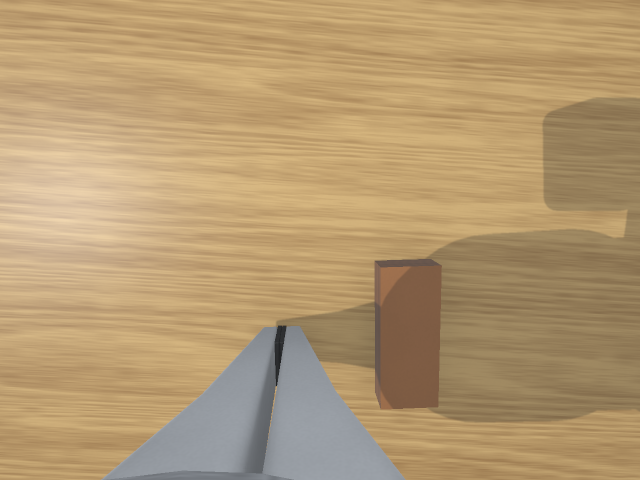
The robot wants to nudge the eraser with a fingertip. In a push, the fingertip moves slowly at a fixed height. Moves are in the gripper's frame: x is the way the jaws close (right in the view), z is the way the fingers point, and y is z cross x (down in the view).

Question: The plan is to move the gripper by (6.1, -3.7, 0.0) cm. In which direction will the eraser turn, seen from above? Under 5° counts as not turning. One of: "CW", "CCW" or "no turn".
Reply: CW

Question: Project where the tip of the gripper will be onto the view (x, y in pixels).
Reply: (438, 249)

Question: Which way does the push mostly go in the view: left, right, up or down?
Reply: right

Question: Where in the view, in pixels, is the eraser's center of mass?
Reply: (406, 333)

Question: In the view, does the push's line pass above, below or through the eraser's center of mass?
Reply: Above it

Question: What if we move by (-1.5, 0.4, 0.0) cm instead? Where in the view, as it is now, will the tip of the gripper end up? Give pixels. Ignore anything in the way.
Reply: (245, 355)

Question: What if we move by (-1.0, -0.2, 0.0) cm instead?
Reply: (255, 340)
